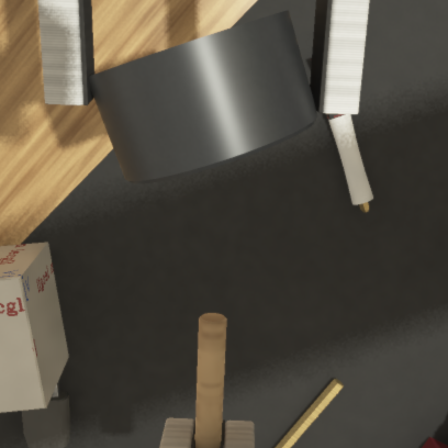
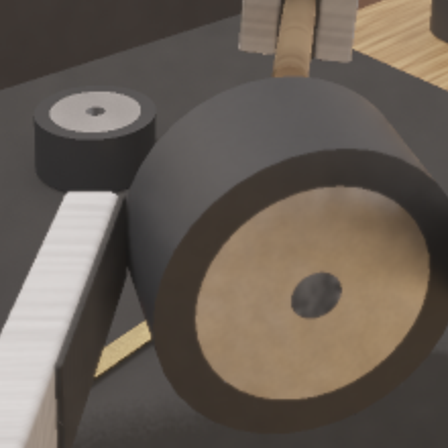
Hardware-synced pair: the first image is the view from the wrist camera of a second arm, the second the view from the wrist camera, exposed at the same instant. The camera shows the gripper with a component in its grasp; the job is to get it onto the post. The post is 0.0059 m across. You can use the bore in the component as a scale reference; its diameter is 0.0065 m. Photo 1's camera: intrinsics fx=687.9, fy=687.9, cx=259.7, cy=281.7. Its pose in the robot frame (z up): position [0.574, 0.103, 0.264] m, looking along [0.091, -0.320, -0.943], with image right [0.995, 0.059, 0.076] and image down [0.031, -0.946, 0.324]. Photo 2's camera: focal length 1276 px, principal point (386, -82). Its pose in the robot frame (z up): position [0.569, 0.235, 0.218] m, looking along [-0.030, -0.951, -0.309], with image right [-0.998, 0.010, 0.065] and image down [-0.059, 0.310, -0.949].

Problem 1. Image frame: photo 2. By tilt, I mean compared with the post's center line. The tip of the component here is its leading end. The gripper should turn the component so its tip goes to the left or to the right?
So the tip goes to the right.

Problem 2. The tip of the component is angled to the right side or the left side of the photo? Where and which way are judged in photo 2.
It is angled to the left side.

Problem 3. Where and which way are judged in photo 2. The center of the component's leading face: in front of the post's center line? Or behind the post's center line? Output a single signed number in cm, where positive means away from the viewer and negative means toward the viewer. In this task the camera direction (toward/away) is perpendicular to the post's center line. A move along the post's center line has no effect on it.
0.22

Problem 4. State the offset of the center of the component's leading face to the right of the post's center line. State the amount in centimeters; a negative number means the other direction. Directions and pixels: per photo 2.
-0.04
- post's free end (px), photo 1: (212, 317)
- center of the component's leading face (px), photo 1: (222, 149)
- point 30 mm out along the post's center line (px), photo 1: (218, 174)
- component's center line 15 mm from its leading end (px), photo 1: (197, 73)
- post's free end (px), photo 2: (289, 80)
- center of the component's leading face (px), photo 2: (268, 207)
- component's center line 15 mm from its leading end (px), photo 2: (302, 270)
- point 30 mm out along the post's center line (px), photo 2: (275, 176)
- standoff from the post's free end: 3.46 cm
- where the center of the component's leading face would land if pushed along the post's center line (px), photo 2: (285, 92)
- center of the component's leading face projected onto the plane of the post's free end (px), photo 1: (215, 313)
